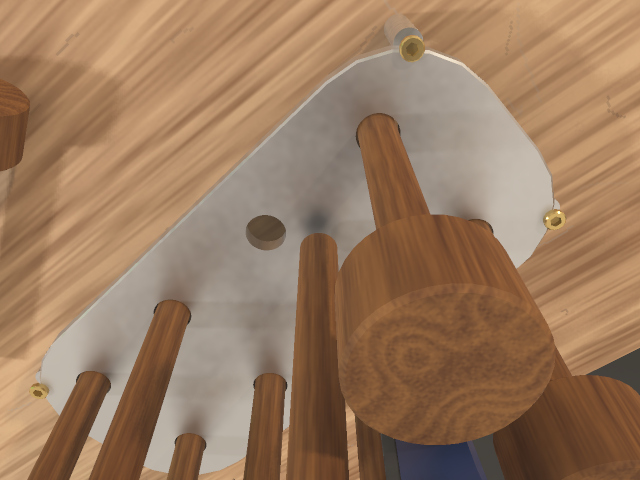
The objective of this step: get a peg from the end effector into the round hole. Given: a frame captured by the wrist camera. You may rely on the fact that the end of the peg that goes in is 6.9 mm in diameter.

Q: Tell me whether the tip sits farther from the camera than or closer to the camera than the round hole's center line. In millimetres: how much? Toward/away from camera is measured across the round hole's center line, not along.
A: 0.0 mm

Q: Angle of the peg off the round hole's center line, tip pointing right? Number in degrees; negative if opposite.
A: 1

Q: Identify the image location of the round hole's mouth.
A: [265, 233]

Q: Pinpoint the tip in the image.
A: [318, 249]

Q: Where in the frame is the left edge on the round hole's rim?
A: [245, 231]

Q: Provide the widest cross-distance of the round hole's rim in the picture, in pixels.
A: 41

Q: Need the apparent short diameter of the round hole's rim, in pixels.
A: 35

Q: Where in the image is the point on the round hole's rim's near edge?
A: [266, 215]

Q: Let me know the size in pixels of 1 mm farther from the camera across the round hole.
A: 4.6

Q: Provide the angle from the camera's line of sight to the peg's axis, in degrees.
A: 31

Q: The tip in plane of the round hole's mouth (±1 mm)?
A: No

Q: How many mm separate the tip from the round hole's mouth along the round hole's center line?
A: 4.6 mm

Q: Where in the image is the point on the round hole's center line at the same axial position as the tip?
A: [264, 245]

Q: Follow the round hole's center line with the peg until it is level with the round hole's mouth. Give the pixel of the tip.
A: [318, 236]
